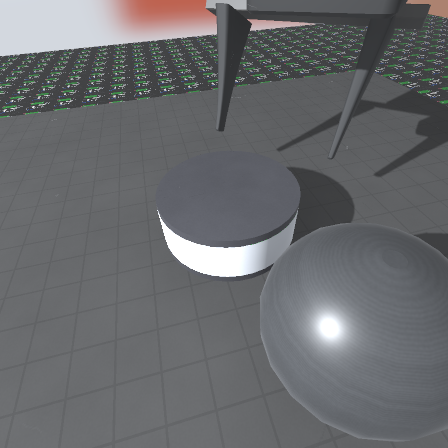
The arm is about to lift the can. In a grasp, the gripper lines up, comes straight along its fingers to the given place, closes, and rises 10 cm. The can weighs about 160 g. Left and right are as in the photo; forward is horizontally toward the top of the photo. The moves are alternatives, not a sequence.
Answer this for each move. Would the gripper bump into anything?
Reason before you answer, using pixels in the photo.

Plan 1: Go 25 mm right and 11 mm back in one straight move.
Path of the gripper's tip: (270, 143) to (309, 150)
Height above the table: 38 mm to 38 mm
Nothing is in the way.
Answer: No.

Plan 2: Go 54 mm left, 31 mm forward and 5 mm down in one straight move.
Path of the gripper's tip: (270, 143) to (197, 132)
Height above the table: 38 mm to 33 mm
Nothing is in the way.
Answer: No.
